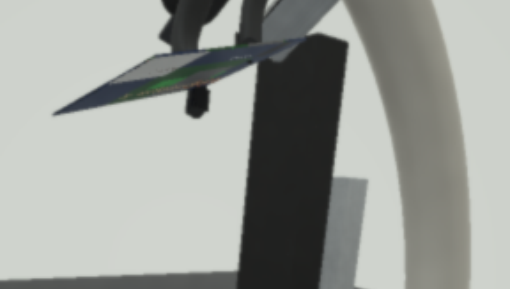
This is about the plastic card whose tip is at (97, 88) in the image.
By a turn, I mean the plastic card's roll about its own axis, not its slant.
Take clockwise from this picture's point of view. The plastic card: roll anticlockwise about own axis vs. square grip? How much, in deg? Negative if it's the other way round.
-21.1
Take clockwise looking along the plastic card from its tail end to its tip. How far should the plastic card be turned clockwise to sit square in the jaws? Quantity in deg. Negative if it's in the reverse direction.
21.1
